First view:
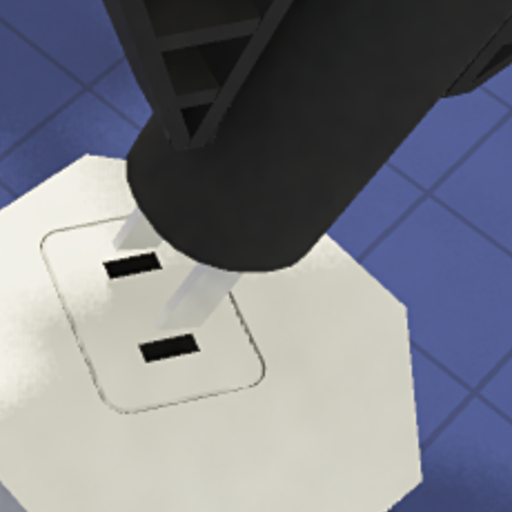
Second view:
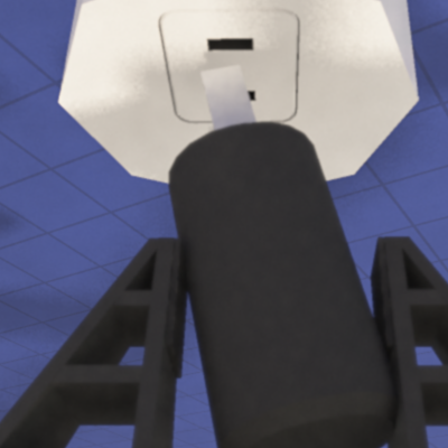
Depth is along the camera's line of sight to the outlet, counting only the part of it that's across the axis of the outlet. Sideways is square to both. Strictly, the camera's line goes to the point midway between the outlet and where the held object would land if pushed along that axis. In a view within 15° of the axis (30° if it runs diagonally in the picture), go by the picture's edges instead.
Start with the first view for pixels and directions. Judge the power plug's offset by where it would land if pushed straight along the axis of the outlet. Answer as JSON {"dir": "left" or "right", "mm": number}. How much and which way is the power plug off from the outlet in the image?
{"dir": "left", "mm": 0.9}
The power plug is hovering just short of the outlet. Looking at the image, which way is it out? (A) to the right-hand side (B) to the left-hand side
B
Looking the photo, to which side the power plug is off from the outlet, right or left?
Left
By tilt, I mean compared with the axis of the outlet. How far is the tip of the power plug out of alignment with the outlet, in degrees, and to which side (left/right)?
5 degrees, left
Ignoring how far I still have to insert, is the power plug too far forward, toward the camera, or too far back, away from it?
It's too far forward.
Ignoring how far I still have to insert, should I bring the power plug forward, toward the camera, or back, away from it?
I should bring it back.
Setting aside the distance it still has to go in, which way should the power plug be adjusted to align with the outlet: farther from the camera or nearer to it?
Farther
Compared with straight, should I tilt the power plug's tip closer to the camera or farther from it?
Farther from the camera.
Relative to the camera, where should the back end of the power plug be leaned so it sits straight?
Toward the camera
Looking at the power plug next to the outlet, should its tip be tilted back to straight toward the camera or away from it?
Its tip should be tilted back away from the camera.
